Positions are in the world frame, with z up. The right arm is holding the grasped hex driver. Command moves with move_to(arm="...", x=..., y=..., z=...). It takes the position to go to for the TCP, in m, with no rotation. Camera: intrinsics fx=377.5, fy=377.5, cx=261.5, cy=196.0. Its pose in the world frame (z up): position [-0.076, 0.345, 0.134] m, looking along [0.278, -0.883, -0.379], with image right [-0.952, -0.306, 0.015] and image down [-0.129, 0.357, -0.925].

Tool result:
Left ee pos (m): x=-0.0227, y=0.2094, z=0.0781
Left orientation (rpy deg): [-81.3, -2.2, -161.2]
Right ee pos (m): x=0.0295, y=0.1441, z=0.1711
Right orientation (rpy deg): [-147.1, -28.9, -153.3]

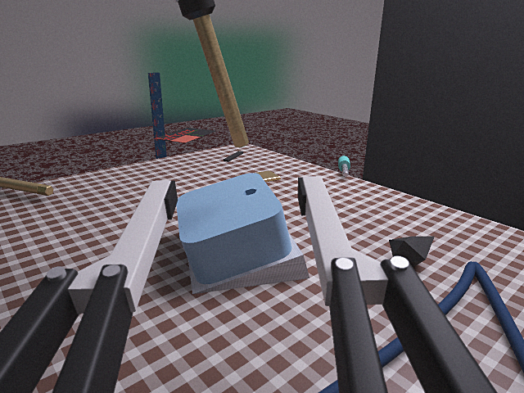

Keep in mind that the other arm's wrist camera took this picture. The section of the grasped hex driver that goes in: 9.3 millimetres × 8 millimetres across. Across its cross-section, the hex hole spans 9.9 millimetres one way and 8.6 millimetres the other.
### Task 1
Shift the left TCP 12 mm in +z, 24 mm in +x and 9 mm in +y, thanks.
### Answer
move_to(arm="left", x=0.0013, y=0.2184, z=0.0901)
